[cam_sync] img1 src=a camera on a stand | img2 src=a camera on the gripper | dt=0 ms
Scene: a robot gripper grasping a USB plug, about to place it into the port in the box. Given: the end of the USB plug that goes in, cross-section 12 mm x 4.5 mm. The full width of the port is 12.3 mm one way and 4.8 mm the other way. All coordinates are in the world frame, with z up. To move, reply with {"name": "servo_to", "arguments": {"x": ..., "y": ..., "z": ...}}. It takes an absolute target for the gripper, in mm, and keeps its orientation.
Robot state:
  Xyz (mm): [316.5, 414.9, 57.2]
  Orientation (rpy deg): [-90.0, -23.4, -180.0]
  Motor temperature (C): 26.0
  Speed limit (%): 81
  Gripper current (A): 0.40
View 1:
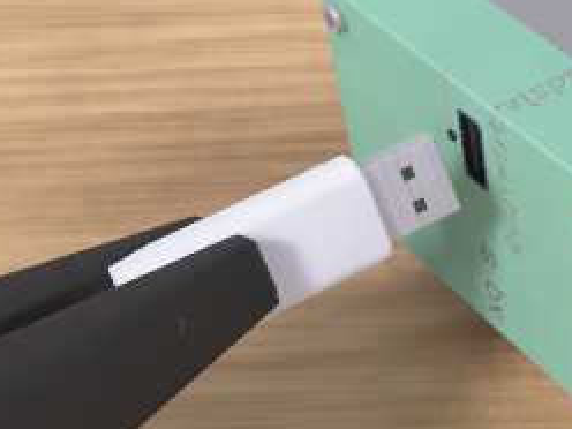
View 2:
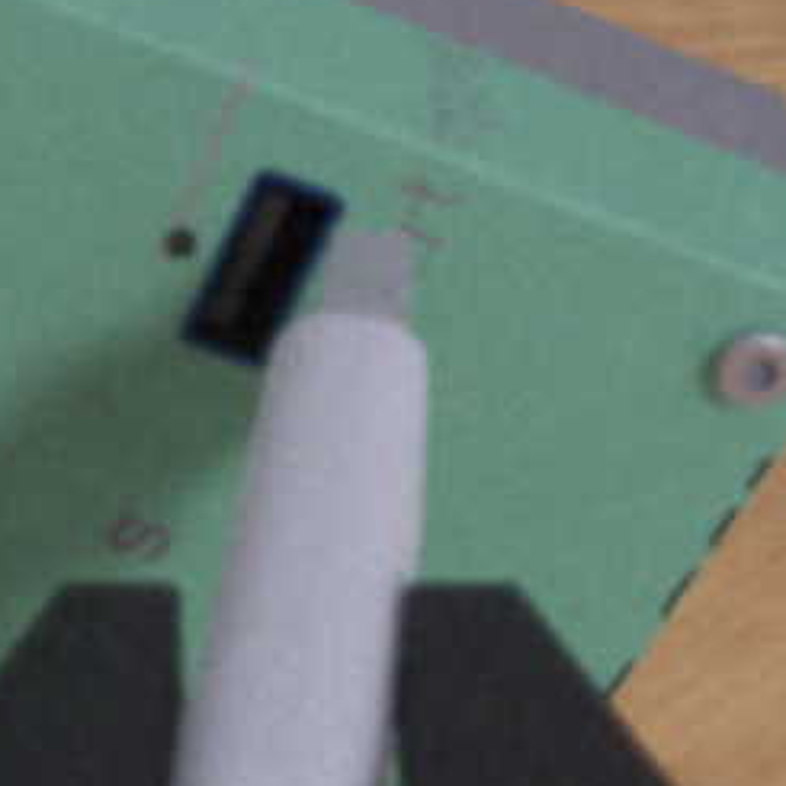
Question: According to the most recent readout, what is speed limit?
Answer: 81%
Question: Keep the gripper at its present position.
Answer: {"name": "servo_to", "arguments": {"x": 316.5, "y": 414.9, "z": 57.2}}
